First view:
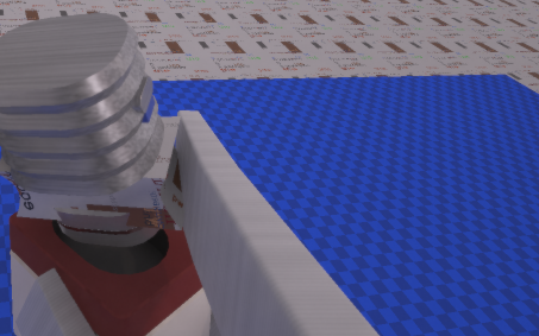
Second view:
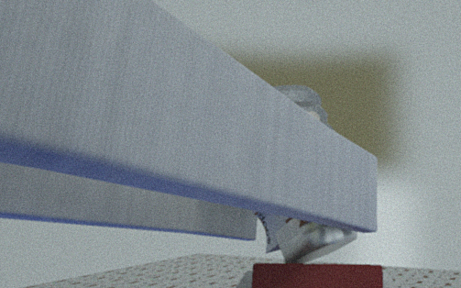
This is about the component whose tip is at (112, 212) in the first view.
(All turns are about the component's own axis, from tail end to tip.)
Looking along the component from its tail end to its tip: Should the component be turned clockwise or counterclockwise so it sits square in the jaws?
Counterclockwise

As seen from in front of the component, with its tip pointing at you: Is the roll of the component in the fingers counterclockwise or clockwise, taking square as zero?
Counterclockwise

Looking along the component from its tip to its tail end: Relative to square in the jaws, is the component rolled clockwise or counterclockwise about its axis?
Counterclockwise
